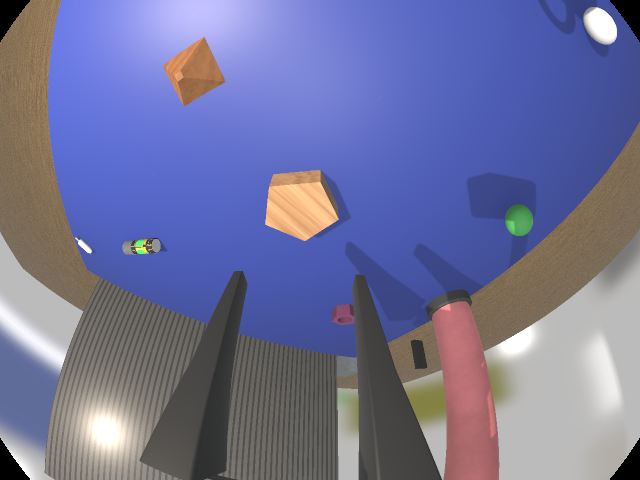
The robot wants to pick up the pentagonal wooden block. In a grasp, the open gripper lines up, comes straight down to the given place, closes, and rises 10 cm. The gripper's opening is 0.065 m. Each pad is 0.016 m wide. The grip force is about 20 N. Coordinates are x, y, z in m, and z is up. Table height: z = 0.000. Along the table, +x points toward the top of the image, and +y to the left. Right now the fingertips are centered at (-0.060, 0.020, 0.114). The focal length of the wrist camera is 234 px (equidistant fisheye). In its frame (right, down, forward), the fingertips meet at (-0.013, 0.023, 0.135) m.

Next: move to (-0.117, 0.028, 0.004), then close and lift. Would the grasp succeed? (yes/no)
no
